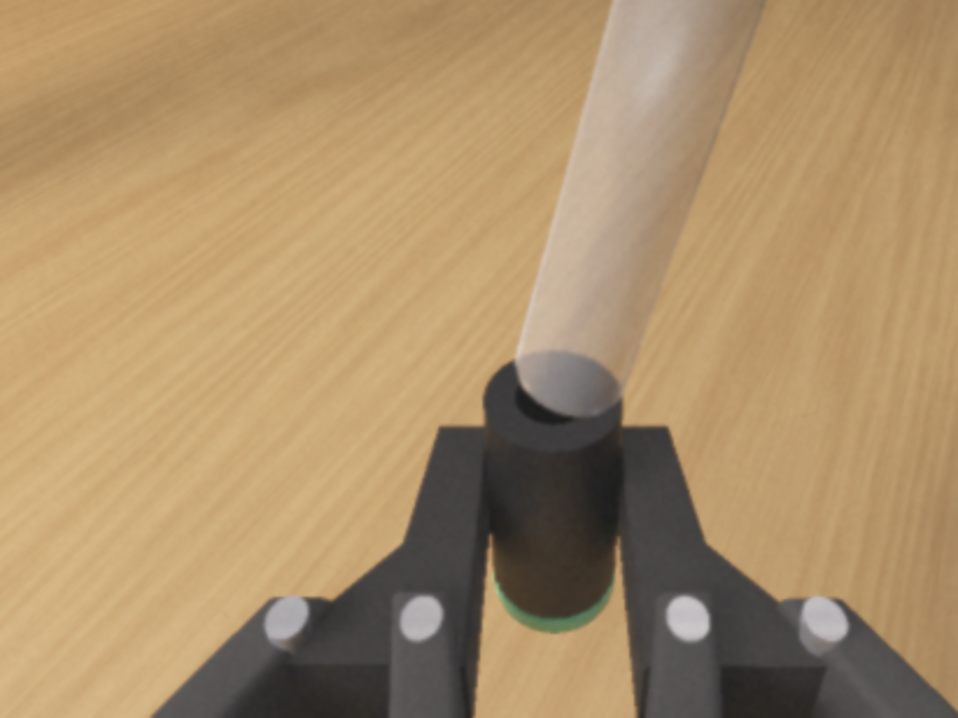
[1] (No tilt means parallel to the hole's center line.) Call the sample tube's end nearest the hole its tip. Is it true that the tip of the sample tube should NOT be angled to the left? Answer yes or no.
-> yes
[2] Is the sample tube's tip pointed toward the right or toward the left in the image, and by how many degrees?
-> Toward the left, 14°
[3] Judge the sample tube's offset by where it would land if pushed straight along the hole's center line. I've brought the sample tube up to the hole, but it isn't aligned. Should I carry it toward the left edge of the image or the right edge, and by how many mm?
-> The left edge, 1.6 mm
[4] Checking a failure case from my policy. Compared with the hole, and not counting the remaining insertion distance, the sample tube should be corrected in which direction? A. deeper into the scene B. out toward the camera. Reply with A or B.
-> A
